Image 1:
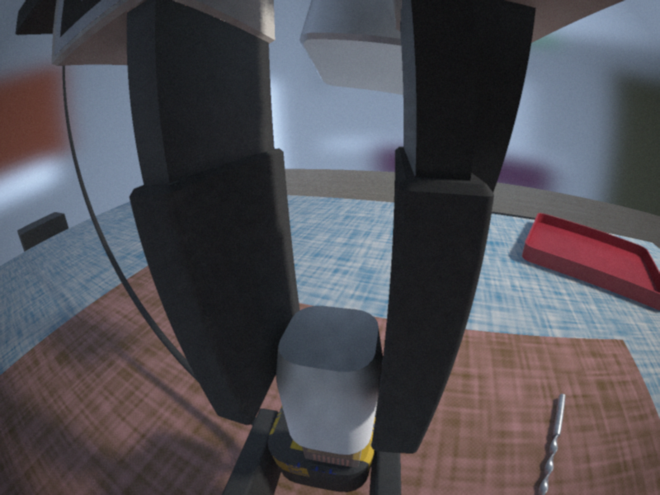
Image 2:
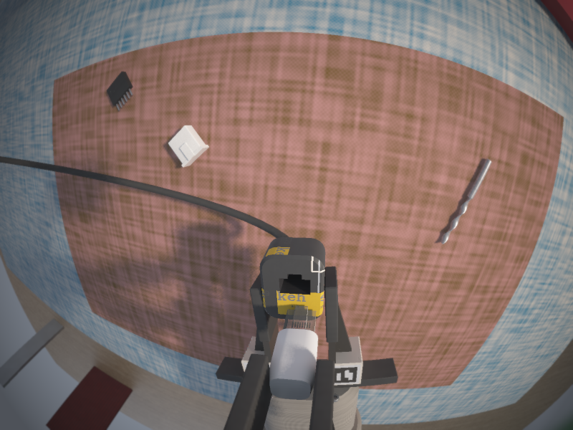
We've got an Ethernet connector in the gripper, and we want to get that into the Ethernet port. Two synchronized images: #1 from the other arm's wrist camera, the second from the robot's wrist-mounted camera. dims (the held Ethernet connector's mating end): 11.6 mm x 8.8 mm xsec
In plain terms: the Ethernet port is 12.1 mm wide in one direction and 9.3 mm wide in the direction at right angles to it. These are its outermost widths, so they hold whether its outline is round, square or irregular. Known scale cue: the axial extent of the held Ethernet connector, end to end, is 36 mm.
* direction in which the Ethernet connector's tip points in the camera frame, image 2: [0.14, -0.30, 0.94]
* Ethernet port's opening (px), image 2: (294,286)
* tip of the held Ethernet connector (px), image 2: (301,315)
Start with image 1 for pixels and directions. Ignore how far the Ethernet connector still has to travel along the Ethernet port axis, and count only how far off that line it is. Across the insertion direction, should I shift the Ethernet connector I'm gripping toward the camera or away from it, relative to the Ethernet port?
I should shift it away from the camera.
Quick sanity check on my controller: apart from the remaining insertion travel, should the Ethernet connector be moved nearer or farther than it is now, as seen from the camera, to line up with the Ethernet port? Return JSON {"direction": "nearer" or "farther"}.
{"direction": "farther"}
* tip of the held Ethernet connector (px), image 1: (334,451)
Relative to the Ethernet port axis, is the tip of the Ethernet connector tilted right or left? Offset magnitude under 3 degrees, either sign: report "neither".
neither
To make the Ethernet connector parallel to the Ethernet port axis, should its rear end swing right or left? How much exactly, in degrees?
left, 1 degree
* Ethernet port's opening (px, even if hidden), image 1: (335,403)
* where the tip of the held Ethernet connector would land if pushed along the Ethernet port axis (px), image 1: (334,453)
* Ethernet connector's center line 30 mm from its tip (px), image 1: (331,366)
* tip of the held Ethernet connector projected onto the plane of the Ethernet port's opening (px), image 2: (302,313)
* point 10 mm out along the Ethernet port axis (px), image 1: (334,380)
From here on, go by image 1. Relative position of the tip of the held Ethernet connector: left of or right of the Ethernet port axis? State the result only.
left
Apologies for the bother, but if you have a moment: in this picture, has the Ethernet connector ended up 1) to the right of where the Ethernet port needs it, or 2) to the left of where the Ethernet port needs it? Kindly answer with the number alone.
2
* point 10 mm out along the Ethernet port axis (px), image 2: (291,302)
